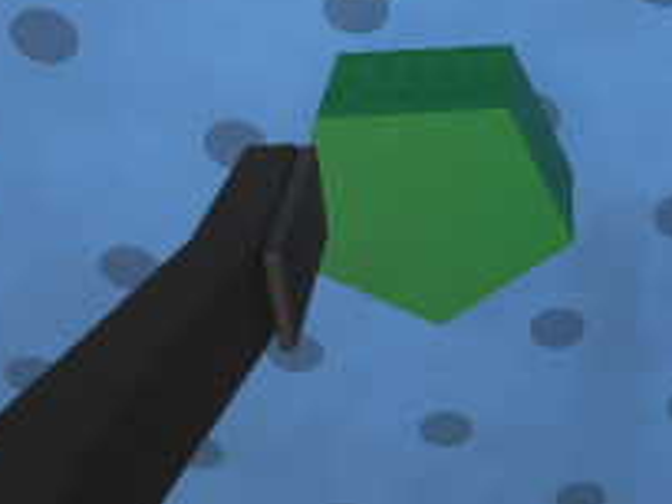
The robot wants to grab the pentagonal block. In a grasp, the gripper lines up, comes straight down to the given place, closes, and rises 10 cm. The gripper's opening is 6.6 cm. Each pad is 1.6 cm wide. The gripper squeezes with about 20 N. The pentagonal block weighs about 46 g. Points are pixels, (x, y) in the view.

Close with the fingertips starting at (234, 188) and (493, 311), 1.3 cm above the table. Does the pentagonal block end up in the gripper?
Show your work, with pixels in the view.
Way in: clear.
The fingers overlap it by 0.8 cm from their tips.
Width at the pads: 4.3 cm
Once gripped, the pads press on it about 20° from head-on.
Weight: about 46 g
Center of mass: (431, 177), 2.2 cm horizontally from the middle of where it's gripped
The pads can hold that.
Answer: Yes
